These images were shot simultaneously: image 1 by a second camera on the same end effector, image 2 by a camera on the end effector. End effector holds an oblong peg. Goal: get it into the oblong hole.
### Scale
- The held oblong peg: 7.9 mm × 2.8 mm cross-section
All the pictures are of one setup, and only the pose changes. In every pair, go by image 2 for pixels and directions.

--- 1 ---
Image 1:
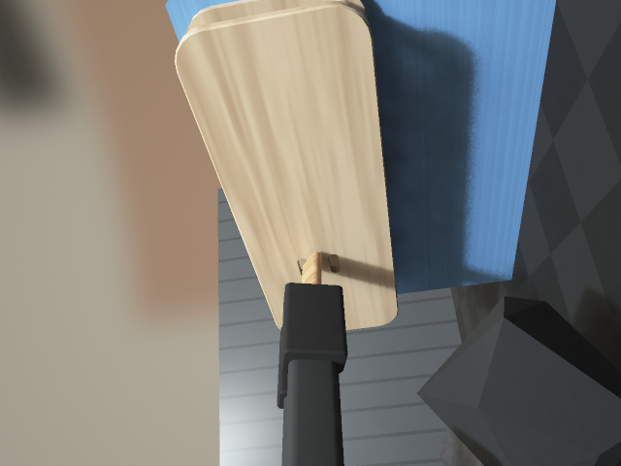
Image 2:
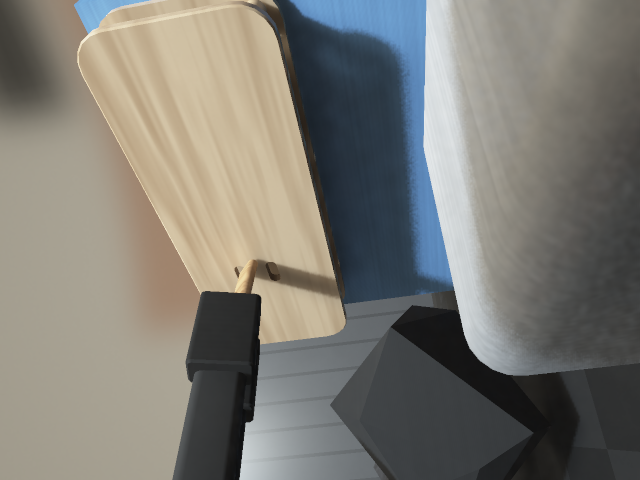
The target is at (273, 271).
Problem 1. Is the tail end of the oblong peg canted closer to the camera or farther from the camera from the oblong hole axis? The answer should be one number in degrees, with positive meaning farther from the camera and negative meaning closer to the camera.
-10
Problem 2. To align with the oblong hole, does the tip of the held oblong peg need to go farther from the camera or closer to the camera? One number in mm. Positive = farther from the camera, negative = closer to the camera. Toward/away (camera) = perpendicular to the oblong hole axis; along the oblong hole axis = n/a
1.3
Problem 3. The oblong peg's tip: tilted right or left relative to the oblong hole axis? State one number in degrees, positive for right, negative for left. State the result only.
3
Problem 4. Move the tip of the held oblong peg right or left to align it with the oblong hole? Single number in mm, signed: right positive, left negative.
7.3
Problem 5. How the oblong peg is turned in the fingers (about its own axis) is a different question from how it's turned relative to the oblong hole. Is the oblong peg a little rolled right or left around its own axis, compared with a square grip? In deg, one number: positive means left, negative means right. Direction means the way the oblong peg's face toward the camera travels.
-28
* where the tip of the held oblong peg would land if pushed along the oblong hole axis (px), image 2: (249, 265)
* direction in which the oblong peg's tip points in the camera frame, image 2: [0.00, -0.53, 0.85]

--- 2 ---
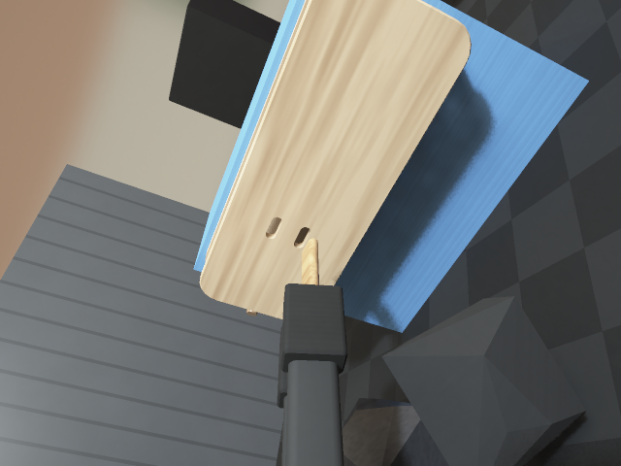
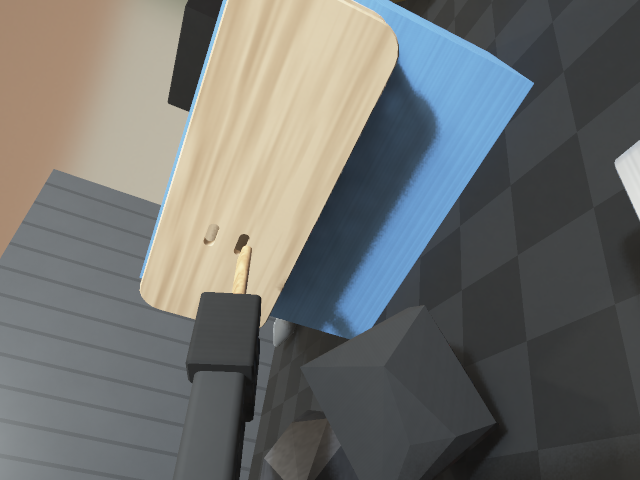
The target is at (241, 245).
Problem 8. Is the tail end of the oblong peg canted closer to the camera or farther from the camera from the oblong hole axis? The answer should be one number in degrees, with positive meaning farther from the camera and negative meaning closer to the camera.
9
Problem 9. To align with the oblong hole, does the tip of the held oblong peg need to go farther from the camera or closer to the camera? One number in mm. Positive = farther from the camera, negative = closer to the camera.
3.7
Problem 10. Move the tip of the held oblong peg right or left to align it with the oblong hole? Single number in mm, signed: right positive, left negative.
-1.3
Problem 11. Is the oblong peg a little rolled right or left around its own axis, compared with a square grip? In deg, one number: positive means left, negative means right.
-17
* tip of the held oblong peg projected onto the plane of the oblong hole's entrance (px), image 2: (247, 235)
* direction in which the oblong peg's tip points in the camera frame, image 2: [-0.03, -0.68, 0.74]

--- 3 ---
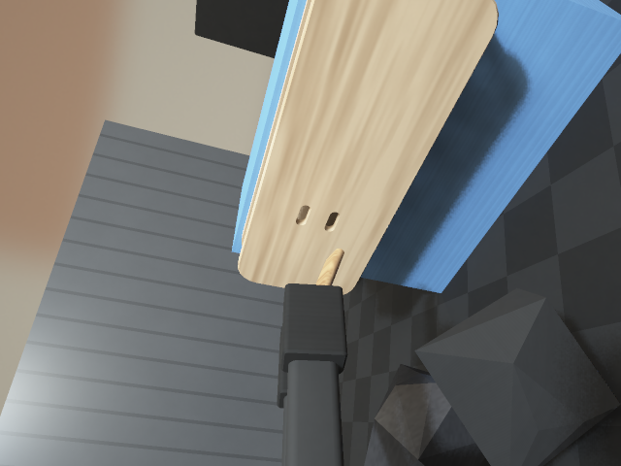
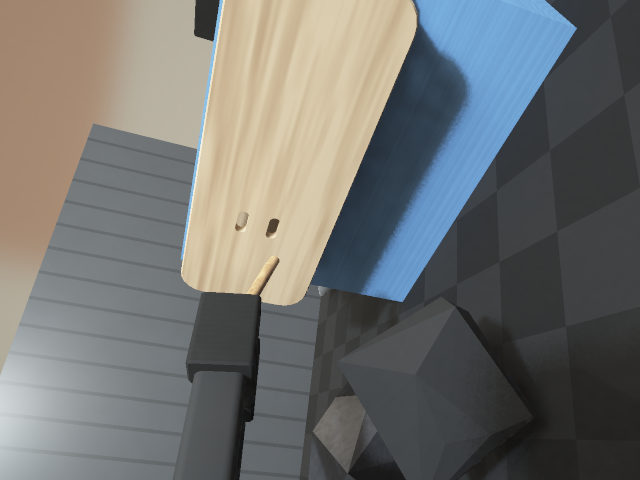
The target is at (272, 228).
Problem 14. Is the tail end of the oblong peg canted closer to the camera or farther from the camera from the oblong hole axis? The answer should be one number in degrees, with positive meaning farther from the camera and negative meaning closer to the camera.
-3
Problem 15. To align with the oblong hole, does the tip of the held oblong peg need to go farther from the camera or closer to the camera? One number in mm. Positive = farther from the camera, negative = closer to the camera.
-1.4
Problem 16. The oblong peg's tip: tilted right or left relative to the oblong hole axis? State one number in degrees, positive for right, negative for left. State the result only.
18
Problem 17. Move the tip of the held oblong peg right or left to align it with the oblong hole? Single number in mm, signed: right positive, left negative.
-0.5
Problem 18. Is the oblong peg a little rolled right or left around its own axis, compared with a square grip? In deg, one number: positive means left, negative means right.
-24
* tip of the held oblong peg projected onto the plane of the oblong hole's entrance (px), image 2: (274, 232)
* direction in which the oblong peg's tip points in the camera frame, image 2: [0.28, -0.58, 0.77]
